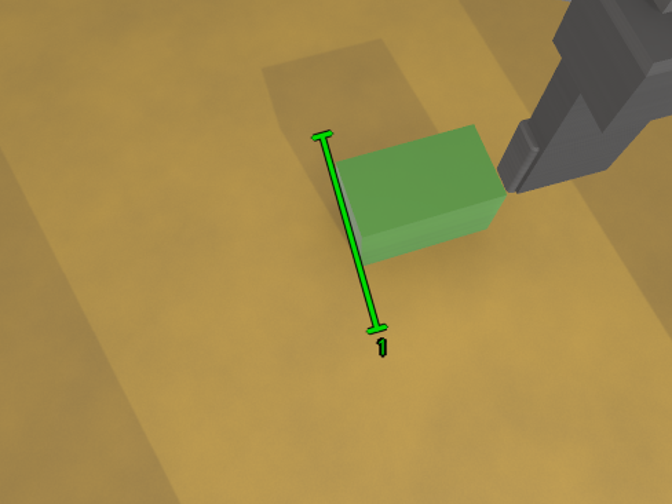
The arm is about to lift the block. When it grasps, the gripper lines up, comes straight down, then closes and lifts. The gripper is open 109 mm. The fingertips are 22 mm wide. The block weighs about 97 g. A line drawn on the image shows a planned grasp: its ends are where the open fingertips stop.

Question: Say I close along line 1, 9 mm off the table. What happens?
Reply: It's held firmly, and lifts cleanly.
